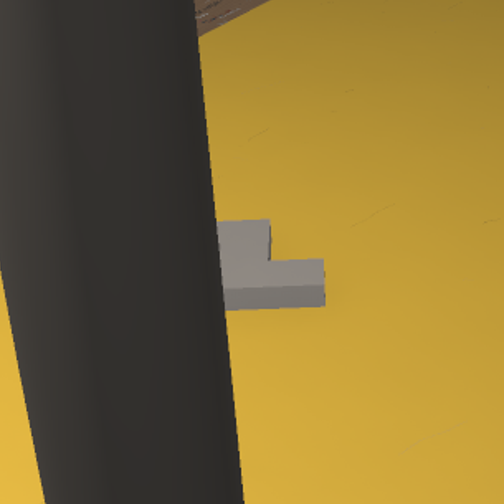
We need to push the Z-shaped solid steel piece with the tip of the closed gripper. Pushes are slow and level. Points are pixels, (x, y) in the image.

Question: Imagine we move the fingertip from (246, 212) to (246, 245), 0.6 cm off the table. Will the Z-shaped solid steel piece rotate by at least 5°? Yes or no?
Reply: No

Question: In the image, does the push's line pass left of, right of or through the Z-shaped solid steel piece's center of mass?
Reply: Through it

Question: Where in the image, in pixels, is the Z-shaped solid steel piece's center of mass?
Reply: (245, 262)
